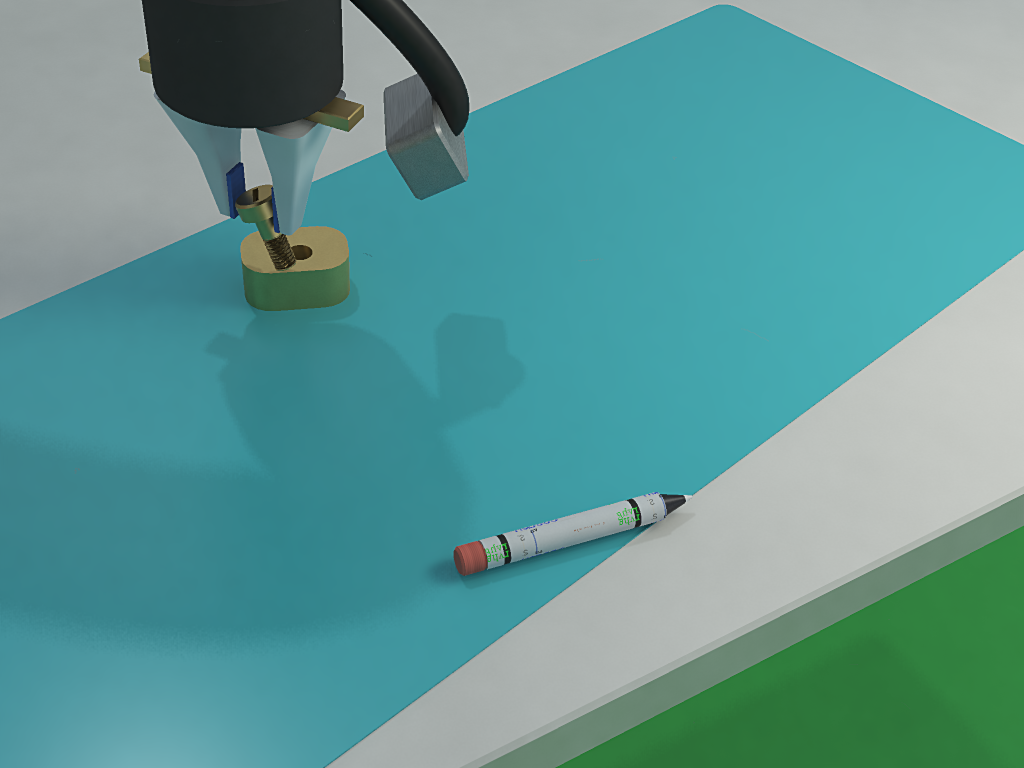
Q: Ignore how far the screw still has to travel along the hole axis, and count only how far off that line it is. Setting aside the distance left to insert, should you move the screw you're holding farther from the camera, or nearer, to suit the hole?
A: Farther

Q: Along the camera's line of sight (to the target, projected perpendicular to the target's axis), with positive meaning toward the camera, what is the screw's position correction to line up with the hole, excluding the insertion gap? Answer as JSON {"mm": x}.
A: {"mm": -14.5}

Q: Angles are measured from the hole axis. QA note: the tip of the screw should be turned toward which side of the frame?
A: Left

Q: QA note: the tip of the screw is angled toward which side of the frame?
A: Right

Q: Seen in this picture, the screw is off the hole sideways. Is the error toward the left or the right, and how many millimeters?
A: Toward the left, 6.1 mm

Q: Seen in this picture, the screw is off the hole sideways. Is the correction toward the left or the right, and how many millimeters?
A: Toward the right, 6.1 mm

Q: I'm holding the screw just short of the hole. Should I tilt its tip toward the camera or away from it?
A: Away from the camera.
